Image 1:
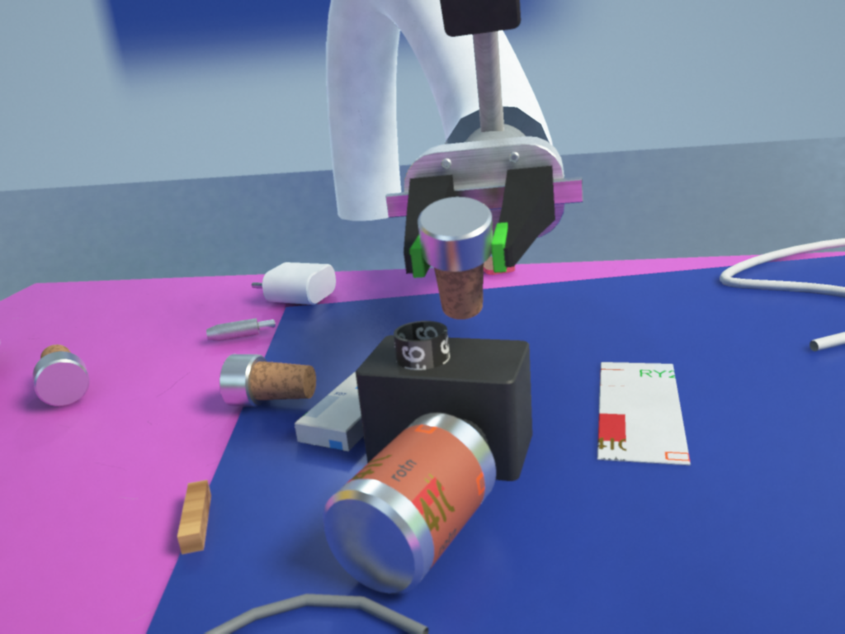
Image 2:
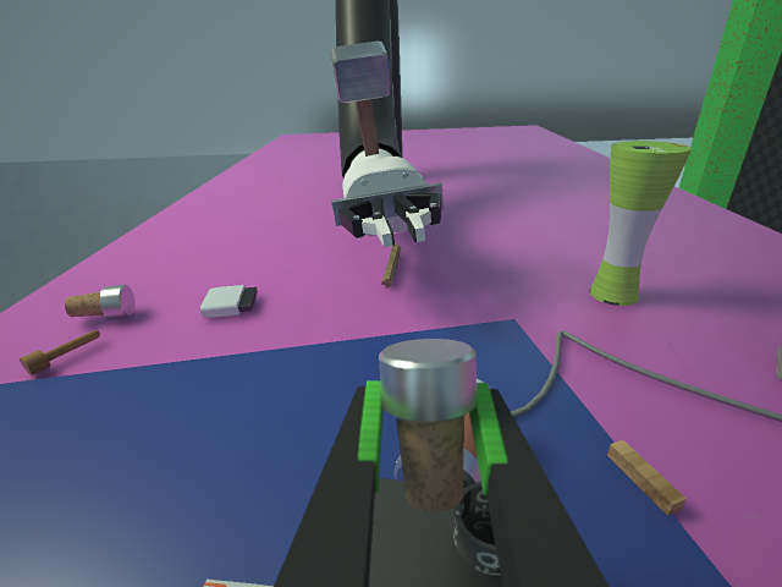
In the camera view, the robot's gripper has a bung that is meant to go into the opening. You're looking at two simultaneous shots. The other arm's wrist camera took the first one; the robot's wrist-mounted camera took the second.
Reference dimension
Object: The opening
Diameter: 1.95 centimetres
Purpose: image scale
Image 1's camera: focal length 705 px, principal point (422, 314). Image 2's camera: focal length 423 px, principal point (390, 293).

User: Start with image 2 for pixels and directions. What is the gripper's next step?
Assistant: Swing the bung's upper end 6° to the right and 20° toward the viewer, pivoting on its lower end. Shift the bung 17.3 mm to the right and 4.3 mm away from the viewer. Then slide it straight in.
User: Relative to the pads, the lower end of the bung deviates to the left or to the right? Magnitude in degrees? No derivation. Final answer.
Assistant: right, 4°
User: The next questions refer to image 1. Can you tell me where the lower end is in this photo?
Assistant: (462, 305)
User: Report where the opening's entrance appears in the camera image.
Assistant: (420, 330)
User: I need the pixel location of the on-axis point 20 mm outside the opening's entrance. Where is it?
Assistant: (416, 284)
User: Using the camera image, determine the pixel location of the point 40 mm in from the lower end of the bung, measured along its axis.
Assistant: (455, 223)
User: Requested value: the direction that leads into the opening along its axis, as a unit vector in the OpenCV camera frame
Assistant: [0.09, 0.93, 0.36]
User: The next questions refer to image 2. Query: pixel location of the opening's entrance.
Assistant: (492, 513)
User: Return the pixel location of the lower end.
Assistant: (433, 494)
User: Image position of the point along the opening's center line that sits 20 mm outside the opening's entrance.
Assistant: (497, 468)
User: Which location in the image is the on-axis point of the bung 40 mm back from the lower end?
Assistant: (427, 360)
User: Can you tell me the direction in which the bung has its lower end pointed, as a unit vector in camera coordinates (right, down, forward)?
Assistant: [0.06, 0.99, 0.13]
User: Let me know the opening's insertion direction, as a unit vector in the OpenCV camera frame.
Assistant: [0.04, 0.88, 0.48]
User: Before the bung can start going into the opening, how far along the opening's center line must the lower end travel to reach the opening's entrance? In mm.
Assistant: 10.3 mm
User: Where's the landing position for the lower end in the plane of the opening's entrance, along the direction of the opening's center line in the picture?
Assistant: (433, 516)
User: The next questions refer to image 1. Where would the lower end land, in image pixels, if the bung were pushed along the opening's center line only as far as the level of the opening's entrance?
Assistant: (464, 329)
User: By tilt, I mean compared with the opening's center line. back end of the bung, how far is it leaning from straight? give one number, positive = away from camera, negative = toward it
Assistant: -21°
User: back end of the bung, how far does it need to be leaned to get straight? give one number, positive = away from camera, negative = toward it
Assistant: +21°
